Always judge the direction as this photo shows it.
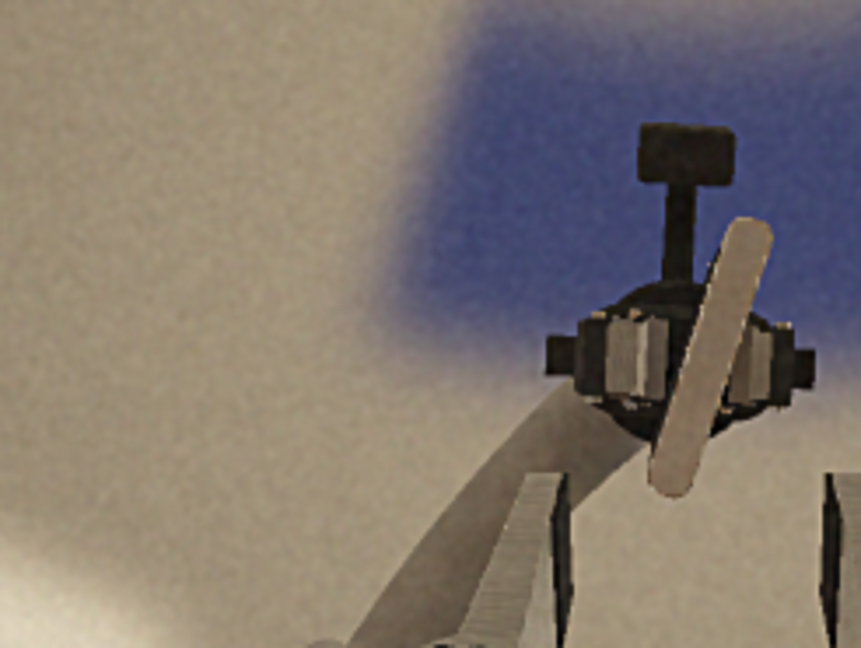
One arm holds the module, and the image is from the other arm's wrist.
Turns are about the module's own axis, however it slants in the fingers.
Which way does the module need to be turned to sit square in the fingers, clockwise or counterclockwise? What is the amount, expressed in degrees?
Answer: Counterclockwise, 15.3 deg
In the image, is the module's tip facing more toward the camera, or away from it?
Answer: Toward
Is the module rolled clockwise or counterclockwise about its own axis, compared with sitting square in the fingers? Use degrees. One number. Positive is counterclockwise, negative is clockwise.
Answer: -15.3
